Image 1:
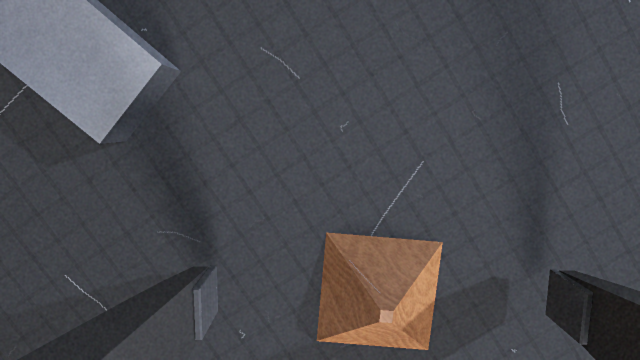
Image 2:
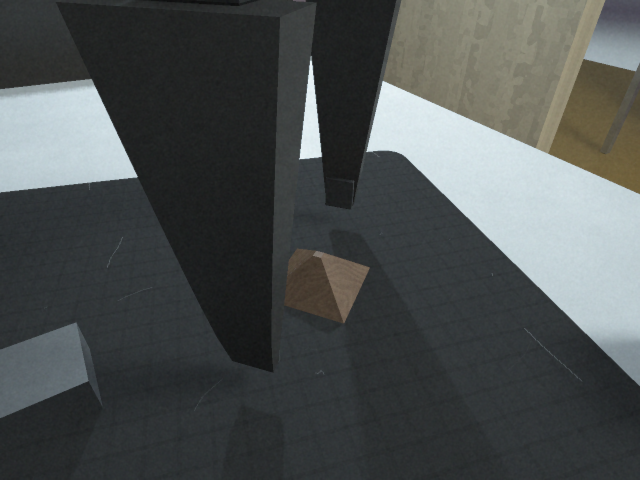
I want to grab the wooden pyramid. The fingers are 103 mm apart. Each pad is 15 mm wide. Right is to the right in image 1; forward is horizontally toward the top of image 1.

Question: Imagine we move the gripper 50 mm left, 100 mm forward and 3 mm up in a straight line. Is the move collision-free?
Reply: No
